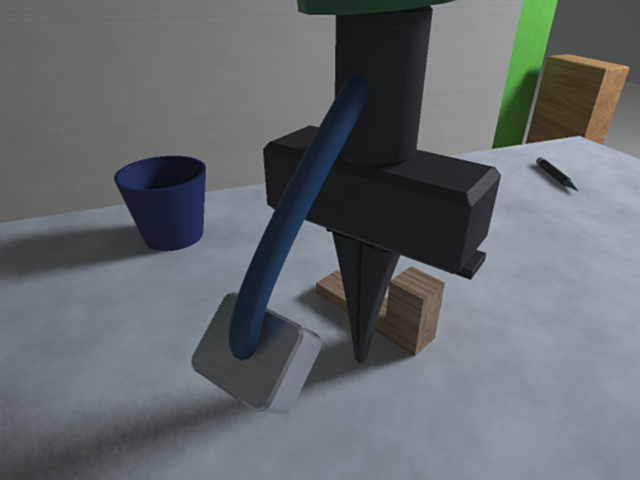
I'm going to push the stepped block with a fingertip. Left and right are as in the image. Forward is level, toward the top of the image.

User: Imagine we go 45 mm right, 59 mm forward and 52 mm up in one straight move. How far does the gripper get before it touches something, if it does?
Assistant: About 36 mm
